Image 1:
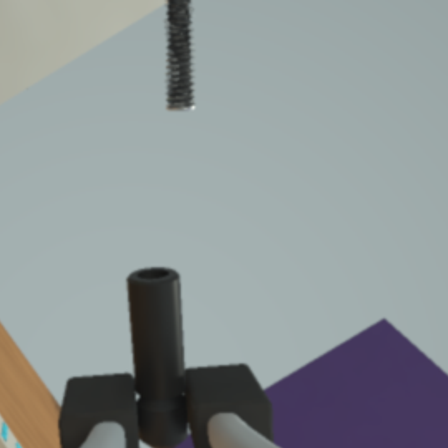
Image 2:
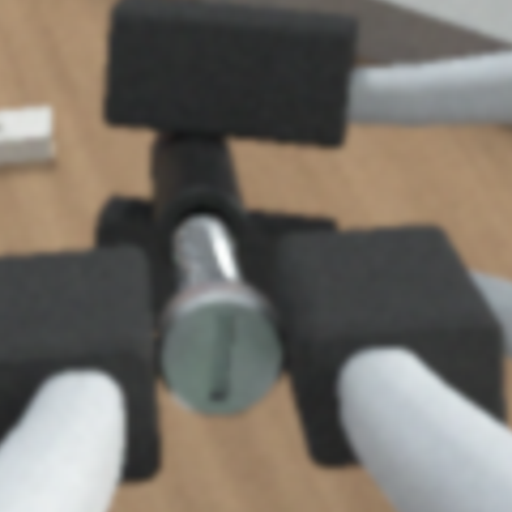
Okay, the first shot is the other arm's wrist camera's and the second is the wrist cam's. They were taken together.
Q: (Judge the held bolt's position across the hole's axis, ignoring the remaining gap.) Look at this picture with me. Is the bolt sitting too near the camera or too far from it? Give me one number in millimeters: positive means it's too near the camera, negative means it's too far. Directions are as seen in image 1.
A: -2 mm
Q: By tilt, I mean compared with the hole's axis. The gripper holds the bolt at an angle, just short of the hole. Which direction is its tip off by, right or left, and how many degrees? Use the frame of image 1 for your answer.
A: Left, 2 degrees
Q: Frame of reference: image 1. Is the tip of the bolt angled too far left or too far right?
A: Too far left
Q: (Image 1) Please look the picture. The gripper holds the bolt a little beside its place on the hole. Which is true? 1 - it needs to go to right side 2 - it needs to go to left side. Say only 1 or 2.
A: 2
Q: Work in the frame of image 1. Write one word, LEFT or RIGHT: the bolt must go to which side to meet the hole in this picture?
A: LEFT
